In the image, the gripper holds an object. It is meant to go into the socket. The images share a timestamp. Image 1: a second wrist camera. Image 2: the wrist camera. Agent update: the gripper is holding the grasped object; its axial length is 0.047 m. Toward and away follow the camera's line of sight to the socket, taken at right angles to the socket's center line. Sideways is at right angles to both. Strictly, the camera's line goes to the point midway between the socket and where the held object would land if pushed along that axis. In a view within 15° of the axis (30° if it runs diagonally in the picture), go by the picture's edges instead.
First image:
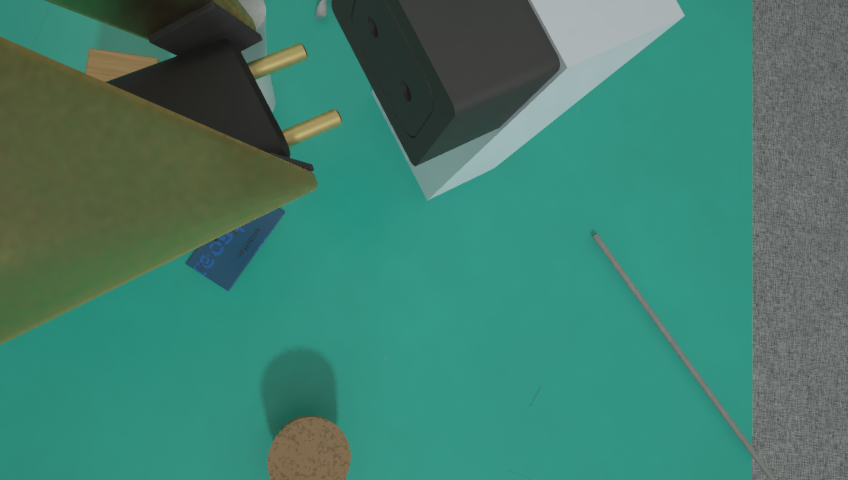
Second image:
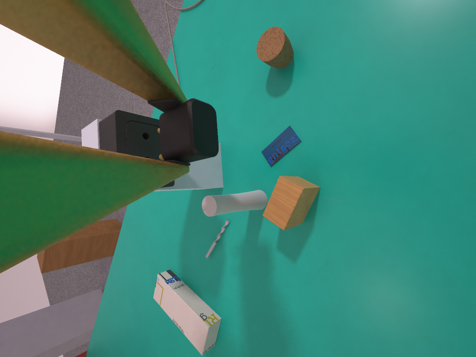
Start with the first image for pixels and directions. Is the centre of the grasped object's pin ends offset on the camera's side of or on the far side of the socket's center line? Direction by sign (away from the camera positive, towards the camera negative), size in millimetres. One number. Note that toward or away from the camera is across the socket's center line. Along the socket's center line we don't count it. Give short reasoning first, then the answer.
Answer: The first image: tip at (321, 83), socket at (389, 59)
The second image: tip at (160, 144), socket at (146, 148)
Let g be the gap along the axis, d the offset away from the first image's camera, and s the offset downward in the first image
s ≈ -0.6 mm
In the first image it looks 18.0 mm out along the axis: 0.94 g + 0.34 d = 18.0
In the second image it looks 0.6 mm across the axis (down is positive): 0.7 d - 0.72 s = 0.6
Solving: g = 19.1 mm, d = 0.2 mm
Answer: 0.2
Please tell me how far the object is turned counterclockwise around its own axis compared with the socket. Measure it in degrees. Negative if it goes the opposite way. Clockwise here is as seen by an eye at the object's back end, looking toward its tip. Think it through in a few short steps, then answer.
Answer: Across its tip, its midline runs from (301, 43) to (342, 123)
Matched to the socket, that would run from (301, 43) to (342, 123)
So it's rolled about 0°
Answer: 0
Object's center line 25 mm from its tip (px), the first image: (228, 121)
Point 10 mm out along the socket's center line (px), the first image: (355, 72)
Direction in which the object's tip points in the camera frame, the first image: [0.86, -0.43, 0.27]
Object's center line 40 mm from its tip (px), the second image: (197, 130)
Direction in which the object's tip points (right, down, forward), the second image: [-0.78, 0.10, 0.62]
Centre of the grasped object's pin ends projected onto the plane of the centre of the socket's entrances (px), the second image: (146, 149)
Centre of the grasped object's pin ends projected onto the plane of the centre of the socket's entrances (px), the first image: (388, 57)
